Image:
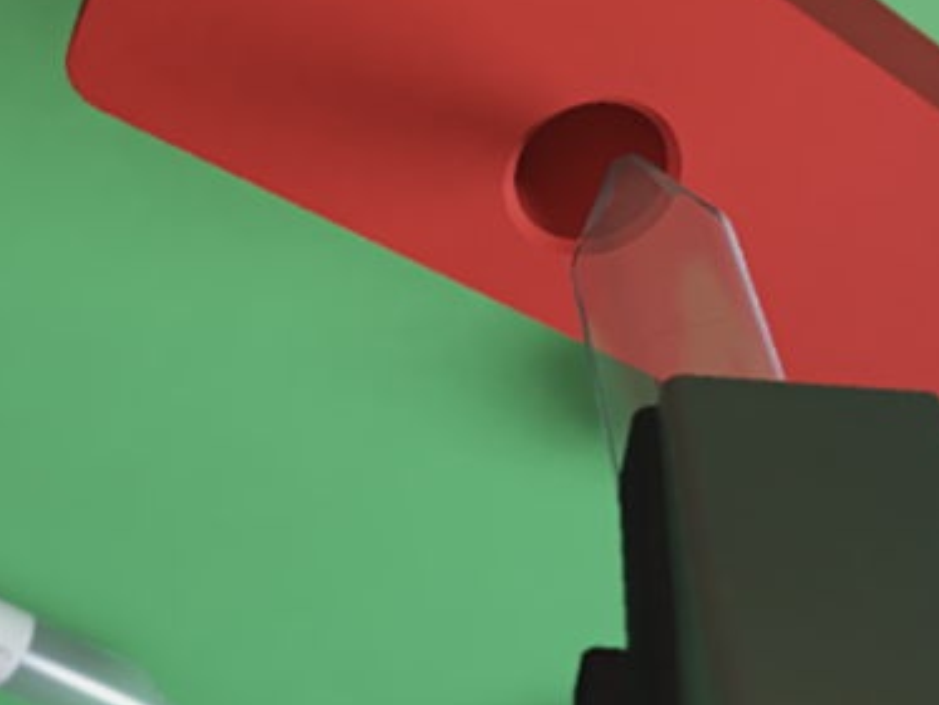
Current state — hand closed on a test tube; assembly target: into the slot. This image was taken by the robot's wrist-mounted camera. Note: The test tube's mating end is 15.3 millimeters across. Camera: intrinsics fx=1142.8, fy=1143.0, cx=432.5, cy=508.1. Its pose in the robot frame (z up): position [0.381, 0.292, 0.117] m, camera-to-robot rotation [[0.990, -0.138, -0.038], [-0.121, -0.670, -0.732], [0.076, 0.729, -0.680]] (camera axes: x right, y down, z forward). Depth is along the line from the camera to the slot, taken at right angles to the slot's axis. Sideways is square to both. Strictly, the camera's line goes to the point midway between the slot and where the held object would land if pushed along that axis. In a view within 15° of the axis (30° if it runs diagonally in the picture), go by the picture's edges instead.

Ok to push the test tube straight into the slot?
No. Tilt the test tube's rear end 3° to the right and 6° toward the viewer, pivoting on its tip. Move the test tube 3.6 mm to the left and 0.7 mm away from the viewer. Then slide it straight in.

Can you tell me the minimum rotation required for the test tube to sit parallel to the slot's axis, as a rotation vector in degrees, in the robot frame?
[-6, 1, 0]

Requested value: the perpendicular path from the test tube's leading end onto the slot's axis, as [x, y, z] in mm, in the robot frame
[-3.2, -1.7, 0.0]

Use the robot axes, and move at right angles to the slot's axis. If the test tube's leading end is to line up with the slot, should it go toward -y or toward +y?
-y

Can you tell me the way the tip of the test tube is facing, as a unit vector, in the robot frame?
[0.02, 0.11, -0.99]
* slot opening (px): (592, 180)
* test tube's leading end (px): (627, 170)
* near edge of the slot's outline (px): (569, 114)
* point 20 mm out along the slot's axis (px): (630, 298)
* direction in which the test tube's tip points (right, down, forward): [-0.07, -0.80, 0.60]
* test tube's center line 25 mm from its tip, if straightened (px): (683, 324)
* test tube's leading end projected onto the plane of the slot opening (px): (624, 161)
